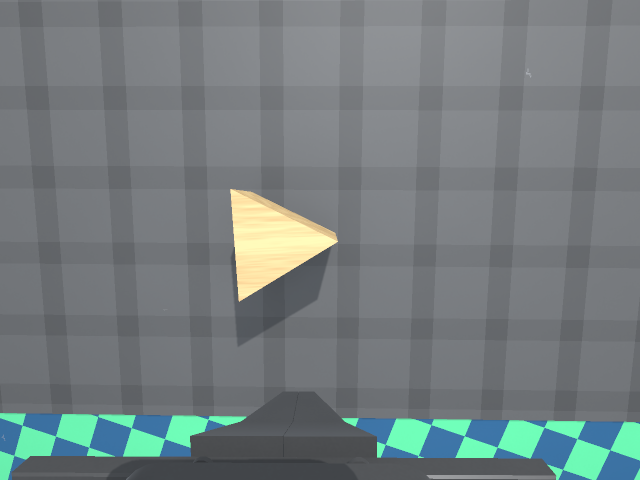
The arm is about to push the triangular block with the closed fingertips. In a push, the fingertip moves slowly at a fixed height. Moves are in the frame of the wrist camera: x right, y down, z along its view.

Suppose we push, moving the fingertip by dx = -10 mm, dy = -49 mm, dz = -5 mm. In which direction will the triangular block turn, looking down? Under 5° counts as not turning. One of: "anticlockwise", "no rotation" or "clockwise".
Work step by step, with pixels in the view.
The push goes from [298, 395] to [270, 262].
In the view, it goes mostly up.
The center of mass is at [276, 239].
The push's line passes left of the center of mass.
Pushing up, left of the center of mass, turns it clockwise.
Answer: clockwise

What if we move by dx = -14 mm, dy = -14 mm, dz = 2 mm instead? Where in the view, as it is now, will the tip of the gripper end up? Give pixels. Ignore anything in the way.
[260, 356]

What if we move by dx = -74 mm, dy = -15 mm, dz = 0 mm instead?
[96, 355]
